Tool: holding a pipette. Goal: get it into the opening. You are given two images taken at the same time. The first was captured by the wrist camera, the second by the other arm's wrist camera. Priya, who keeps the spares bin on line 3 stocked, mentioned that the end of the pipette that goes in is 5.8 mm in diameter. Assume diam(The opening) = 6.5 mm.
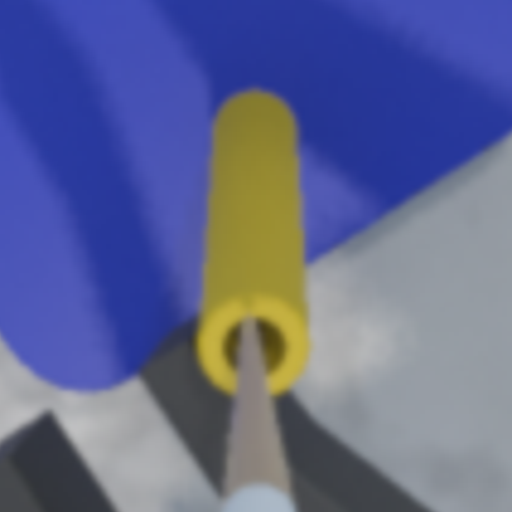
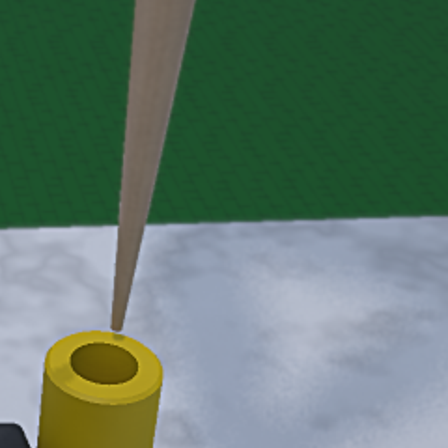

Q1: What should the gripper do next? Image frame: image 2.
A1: Shift the pipette 0.8 mm to the left and 3.5 mm toward the viewer. Then guide it straight in.
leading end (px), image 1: (249, 321)
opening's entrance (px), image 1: (254, 347)
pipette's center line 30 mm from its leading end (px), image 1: (255, 447)
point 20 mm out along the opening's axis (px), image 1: (254, 430)
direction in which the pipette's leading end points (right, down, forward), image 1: [-0.03, -0.30, 0.95]
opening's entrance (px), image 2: (104, 363)
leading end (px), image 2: (116, 328)
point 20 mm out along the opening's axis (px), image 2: (125, 182)
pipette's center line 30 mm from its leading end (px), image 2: (158, 46)
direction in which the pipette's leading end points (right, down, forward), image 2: [-0.03, 0.86, 0.51]
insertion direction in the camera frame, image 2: [0.00, 0.86, 0.51]
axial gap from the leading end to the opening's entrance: 1.8 mm
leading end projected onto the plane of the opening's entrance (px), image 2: (114, 342)
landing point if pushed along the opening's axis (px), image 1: (249, 314)
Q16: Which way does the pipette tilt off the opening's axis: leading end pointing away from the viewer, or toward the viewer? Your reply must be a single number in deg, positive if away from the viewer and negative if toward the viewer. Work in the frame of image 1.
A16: 0.4
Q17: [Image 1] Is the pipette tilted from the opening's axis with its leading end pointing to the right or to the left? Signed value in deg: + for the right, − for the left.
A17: -1.2
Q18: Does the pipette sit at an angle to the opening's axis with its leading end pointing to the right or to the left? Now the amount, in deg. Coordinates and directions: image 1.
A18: left, 1.2°
